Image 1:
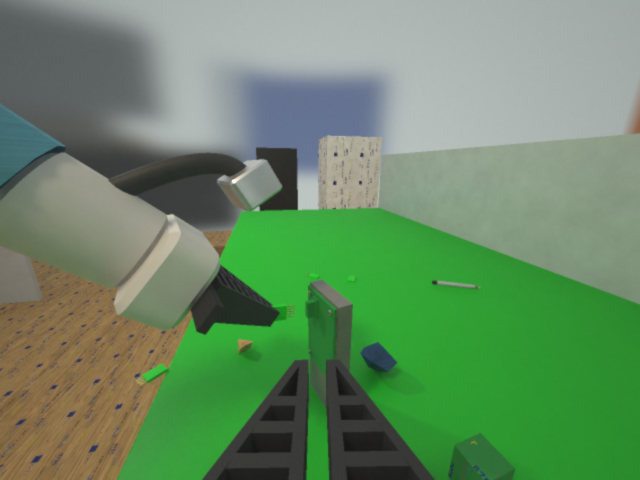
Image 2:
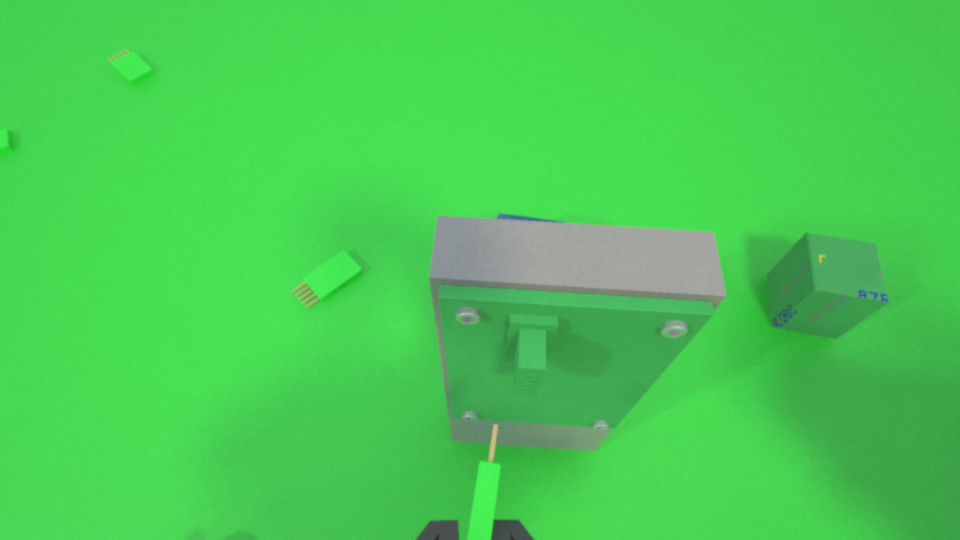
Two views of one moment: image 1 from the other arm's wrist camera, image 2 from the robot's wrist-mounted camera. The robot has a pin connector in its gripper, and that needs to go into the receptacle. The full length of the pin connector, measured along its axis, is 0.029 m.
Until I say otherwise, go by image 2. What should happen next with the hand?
Swing the pin connector's tail end 5° right and 5° farther from the camera, pivoting on its tip. Move the pin connector 6 mm right and 1 mm closer to the camera. Then push it straight in.
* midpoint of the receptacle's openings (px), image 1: (306, 309)
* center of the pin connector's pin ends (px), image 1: (293, 310)
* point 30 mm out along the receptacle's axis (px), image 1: (274, 318)
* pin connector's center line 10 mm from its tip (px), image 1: (283, 312)
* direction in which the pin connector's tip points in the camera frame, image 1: [0.92, -0.01, 0.39]
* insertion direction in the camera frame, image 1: [0.88, -0.12, 0.45]
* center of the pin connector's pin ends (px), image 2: (494, 435)
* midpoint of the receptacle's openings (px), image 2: (528, 383)
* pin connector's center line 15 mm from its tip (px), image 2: (481, 521)
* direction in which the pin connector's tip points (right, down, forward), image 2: [0.16, -0.79, 0.59]
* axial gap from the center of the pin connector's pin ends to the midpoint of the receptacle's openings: 10 mm
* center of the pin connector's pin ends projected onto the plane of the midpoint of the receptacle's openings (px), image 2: (497, 383)
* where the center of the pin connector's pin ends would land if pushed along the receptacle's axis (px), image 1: (303, 308)
